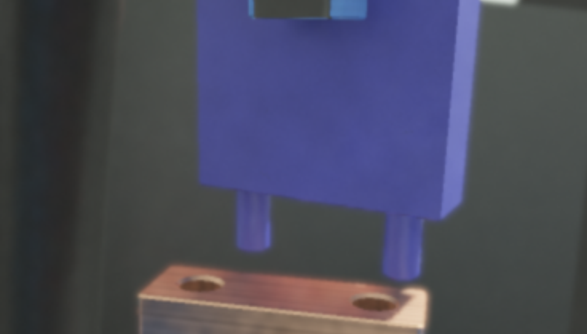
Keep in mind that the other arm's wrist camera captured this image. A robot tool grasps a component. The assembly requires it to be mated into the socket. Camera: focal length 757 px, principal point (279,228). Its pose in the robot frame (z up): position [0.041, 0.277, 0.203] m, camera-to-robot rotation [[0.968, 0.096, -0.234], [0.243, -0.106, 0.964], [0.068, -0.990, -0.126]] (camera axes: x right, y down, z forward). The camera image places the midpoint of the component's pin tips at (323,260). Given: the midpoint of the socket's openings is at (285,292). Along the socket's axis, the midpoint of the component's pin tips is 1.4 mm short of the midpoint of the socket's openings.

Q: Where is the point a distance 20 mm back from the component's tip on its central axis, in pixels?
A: (327,161)

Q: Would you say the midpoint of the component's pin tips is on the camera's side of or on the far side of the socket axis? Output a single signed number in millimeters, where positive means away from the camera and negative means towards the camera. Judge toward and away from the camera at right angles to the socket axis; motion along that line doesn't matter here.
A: 15.1

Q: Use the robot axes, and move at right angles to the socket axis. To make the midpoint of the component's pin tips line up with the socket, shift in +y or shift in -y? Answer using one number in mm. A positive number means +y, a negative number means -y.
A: -16.1

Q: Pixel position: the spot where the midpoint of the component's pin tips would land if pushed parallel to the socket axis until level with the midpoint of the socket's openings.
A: (323,267)

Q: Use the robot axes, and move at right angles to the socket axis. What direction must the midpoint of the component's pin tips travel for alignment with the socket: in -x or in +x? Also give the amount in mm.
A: 3.7 mm -x

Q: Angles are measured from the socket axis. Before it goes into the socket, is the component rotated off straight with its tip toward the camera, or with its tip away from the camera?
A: It's rotated with its tip away from the camera.

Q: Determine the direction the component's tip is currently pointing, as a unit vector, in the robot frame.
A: [0.00, 0.18, -0.98]

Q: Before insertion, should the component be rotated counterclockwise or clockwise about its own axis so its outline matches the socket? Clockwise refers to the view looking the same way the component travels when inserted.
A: counterclockwise

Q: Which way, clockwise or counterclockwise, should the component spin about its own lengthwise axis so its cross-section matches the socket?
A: counterclockwise

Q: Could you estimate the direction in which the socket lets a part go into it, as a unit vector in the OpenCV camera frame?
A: [-0.03, 0.96, 0.26]

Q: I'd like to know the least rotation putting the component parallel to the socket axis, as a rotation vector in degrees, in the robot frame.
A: [-2, 0, 0]
